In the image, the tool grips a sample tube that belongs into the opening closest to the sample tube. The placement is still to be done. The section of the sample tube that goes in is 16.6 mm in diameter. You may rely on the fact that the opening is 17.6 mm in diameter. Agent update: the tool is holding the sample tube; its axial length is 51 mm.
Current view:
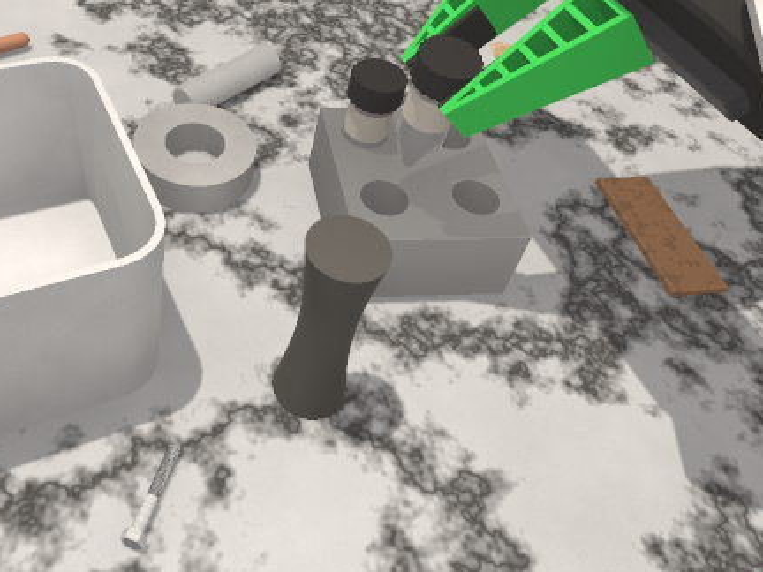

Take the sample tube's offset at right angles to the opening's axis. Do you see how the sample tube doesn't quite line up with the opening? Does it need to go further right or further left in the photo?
It needs to go further left.

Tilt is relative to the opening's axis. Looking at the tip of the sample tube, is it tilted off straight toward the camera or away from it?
Away

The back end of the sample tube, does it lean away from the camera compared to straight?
No

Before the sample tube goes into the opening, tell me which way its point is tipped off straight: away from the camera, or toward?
Away

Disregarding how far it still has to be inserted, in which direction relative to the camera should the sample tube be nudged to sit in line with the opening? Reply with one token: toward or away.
toward

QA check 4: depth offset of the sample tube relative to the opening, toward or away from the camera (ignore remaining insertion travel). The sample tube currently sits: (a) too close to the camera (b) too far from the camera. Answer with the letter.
b

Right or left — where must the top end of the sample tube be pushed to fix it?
It must be pushed to the left.
